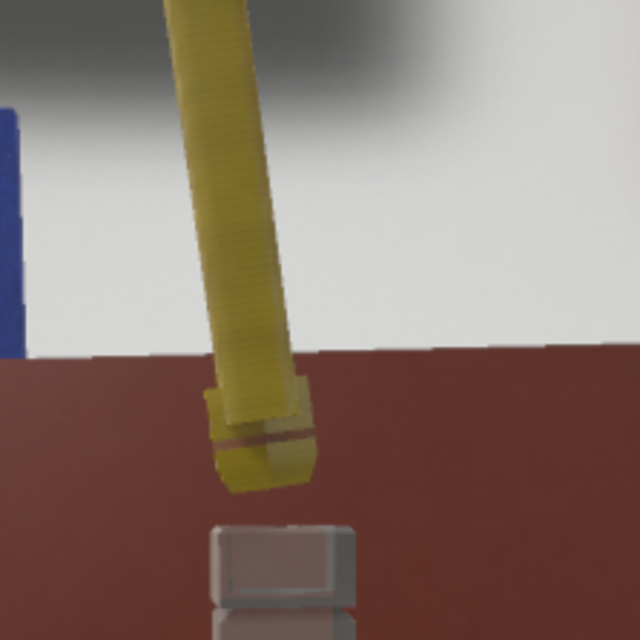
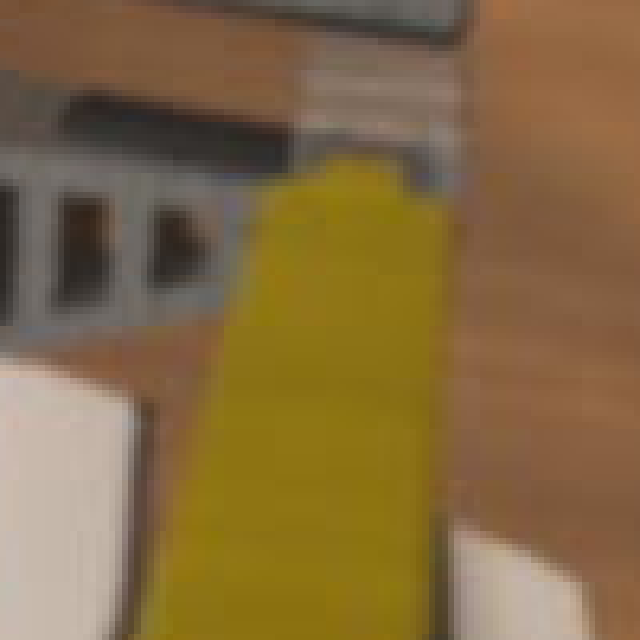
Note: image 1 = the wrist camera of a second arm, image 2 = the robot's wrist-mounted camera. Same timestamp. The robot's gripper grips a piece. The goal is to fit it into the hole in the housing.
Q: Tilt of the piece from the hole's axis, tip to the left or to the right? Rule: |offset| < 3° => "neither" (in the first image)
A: Right

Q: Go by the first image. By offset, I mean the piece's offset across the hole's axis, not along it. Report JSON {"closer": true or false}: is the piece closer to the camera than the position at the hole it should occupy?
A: {"closer": true}

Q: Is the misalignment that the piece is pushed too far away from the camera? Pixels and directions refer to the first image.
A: No

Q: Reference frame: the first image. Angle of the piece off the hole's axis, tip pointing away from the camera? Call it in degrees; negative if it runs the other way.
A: +3

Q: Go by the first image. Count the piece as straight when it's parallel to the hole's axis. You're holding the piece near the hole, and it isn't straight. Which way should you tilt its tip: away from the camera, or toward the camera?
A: toward
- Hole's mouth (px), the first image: (279, 526)
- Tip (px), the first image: (269, 487)
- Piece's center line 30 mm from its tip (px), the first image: (216, 100)
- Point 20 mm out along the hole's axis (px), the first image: (278, 278)
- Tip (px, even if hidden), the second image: (360, 204)
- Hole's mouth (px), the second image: (377, 198)
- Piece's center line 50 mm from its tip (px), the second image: (308, 509)
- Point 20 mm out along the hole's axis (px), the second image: (371, 336)
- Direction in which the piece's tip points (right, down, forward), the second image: [0.08, -0.19, 0.98]
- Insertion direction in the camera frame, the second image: [0.06, -0.32, 0.94]
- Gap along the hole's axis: 3.2 mm
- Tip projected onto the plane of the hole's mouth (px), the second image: (362, 183)
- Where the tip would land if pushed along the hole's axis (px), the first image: (269, 527)

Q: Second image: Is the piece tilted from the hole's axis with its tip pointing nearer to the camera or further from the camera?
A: Further

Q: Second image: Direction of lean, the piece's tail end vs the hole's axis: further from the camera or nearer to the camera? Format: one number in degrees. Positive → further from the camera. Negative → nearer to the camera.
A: -8
